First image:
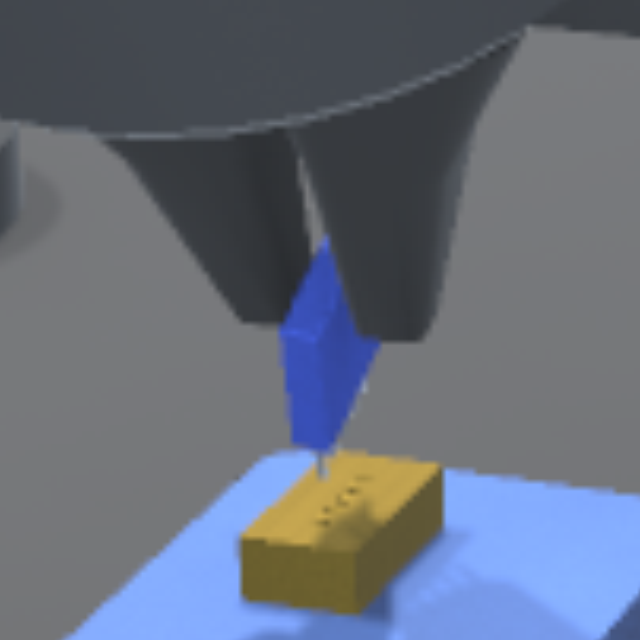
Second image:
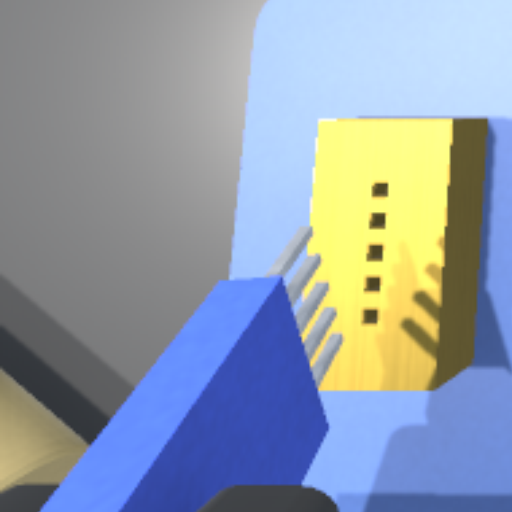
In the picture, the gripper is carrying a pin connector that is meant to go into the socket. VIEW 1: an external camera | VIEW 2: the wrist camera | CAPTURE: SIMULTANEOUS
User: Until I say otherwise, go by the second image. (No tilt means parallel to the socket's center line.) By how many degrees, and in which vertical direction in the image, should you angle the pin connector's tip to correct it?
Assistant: 32° down

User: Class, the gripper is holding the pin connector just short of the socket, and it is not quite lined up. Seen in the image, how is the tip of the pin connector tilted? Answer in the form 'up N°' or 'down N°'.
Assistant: up 32°

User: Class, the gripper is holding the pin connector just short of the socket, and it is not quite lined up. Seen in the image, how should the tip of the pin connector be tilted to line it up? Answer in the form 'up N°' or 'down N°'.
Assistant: down 32°

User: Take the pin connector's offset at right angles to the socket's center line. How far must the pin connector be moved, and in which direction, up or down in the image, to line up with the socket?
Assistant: 1.1 mm up
